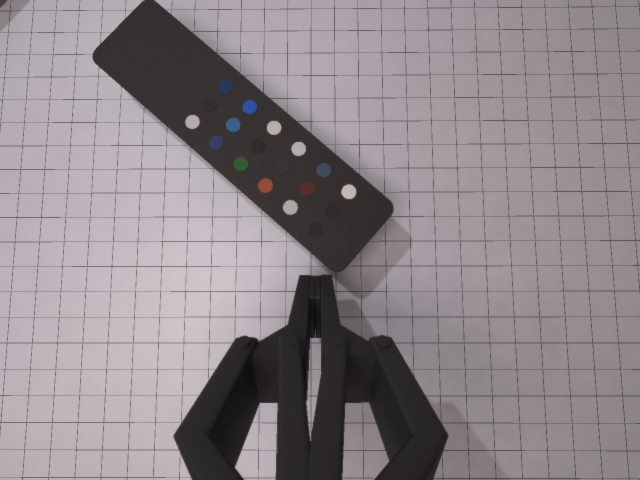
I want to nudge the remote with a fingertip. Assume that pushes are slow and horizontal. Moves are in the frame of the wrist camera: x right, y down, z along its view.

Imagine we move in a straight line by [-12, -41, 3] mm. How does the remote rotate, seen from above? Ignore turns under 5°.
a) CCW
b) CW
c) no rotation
a
